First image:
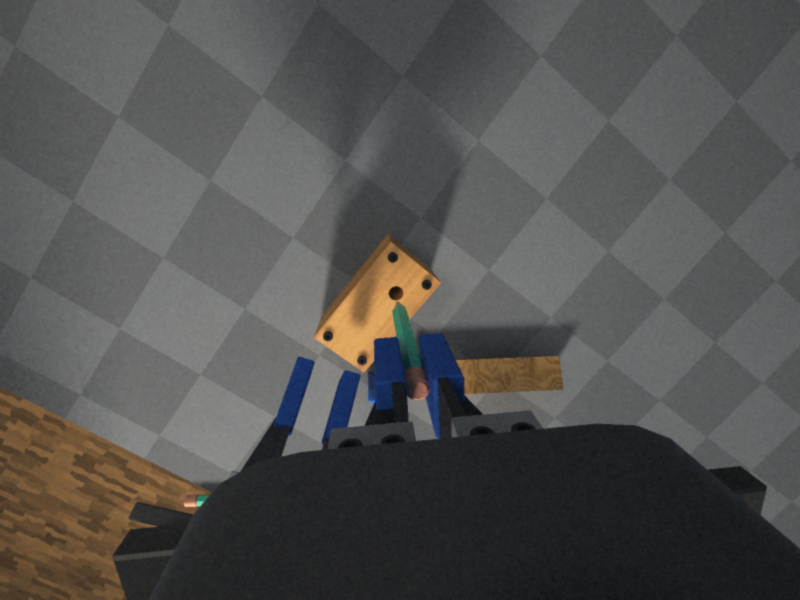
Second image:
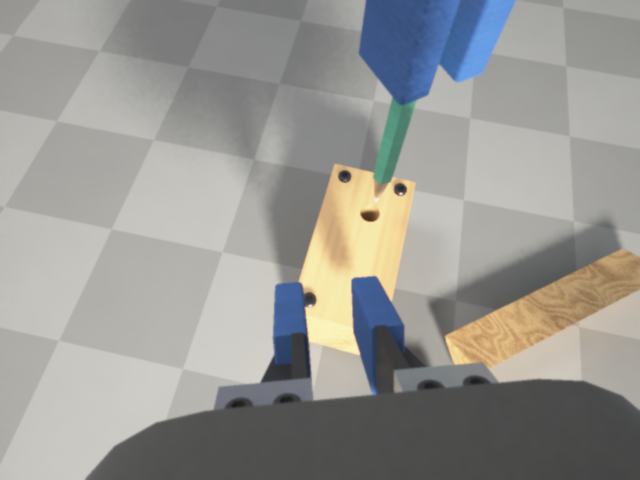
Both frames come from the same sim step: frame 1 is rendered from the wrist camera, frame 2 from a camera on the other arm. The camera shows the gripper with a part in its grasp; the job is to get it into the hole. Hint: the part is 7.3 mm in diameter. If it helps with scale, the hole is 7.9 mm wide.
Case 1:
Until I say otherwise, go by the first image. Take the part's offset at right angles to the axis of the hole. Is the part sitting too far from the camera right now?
Yes
